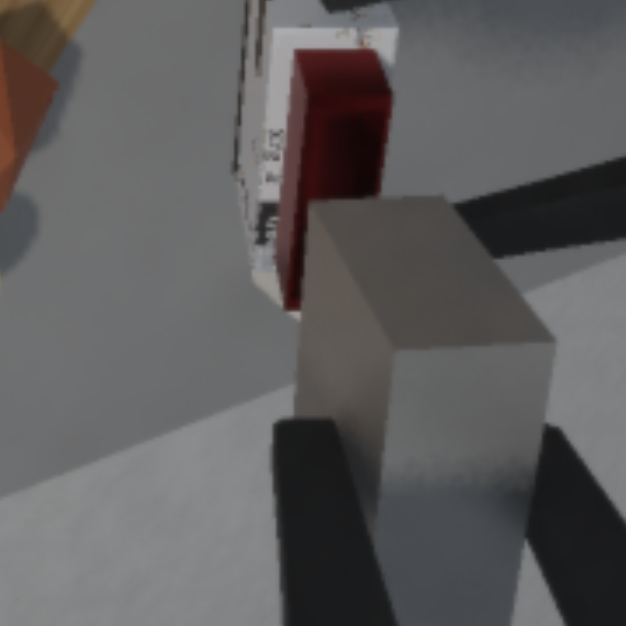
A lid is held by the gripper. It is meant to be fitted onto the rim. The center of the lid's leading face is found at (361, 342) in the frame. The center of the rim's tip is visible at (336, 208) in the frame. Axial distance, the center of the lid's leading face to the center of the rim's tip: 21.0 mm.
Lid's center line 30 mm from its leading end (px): (453, 513)
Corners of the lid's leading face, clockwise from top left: (308, 199), (442, 193), (409, 471), (287, 479)
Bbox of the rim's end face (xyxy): [284, 94, 394, 311]
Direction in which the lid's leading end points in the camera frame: [-0.09, -0.38, 0.92]
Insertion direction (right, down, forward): [0.02, -0.49, 0.87]
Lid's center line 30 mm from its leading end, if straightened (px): (415, 541)
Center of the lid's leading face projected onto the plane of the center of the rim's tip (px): (333, 237)

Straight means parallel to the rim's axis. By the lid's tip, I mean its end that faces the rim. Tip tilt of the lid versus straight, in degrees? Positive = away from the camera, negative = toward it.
+5°

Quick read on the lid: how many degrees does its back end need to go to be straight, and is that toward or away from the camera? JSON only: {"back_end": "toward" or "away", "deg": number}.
{"back_end": "away", "deg": 5}

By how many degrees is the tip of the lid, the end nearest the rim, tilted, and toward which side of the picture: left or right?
8° to the left

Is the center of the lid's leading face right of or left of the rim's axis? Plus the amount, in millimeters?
Left, 1.4 mm

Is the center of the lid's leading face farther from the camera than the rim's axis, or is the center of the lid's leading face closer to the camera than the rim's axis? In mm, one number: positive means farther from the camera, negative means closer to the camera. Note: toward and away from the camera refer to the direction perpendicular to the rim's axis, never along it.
4.5

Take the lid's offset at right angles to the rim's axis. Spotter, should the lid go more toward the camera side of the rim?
Yes
